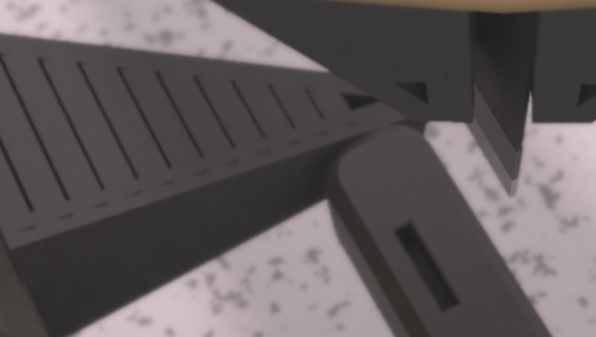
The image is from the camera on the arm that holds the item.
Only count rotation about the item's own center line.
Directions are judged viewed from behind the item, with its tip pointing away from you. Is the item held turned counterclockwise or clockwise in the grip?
Counterclockwise
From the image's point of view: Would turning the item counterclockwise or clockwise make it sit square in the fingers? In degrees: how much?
Clockwise, 30°
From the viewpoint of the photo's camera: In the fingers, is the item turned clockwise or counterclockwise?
Counterclockwise
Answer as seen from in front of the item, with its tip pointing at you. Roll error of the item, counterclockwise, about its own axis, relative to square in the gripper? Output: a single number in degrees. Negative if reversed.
-30
